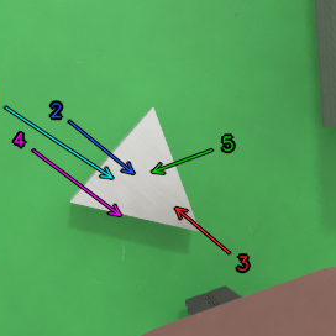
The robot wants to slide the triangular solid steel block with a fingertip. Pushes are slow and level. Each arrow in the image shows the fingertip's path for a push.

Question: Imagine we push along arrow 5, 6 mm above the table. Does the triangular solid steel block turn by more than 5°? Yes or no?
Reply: No
